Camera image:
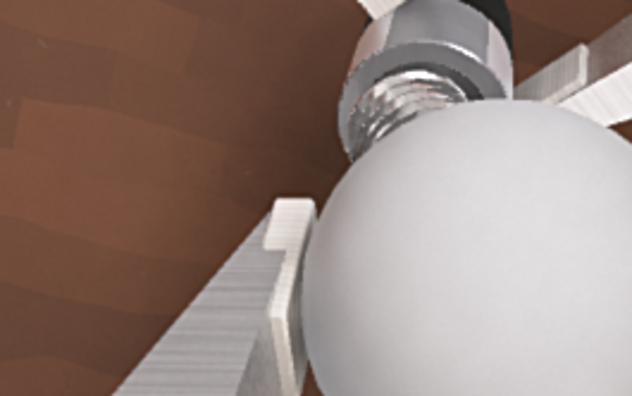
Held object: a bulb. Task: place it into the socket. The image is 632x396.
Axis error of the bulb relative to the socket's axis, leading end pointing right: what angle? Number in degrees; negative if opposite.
-17.8
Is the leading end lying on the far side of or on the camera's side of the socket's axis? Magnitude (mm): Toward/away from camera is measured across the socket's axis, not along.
camera's side, 0.9 mm
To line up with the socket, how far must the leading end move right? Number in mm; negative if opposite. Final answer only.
2.8
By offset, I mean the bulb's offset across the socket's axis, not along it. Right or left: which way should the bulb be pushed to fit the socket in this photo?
It should be pushed to the right.
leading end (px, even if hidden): x=409, y=129
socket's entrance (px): x=424, y=124
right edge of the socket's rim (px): x=489, y=136
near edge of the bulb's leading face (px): x=418, y=73
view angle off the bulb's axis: 28.5 degrees
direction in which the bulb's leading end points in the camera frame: [-0.28, -0.51, 0.81]
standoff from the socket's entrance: 5.5 mm
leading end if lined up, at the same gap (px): x=422, y=136
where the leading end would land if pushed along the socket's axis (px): x=411, y=117
